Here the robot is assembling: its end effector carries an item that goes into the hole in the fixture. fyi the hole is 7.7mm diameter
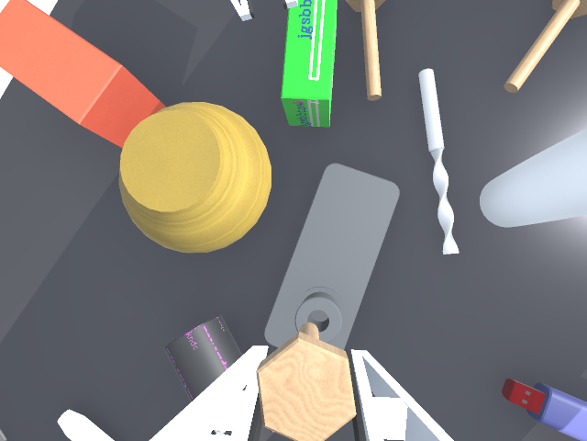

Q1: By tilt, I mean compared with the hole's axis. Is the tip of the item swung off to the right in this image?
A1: No.
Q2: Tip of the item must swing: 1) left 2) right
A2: 2
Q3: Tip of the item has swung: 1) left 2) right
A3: 1
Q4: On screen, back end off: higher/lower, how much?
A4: Lower, 2°
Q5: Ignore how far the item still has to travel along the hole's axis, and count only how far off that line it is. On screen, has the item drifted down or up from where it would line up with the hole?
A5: Down
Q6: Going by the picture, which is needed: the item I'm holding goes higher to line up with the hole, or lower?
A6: higher
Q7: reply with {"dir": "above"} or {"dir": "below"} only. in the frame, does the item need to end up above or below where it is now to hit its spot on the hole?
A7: {"dir": "above"}
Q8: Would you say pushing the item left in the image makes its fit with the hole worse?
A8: Yes
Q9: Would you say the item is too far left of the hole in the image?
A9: Yes
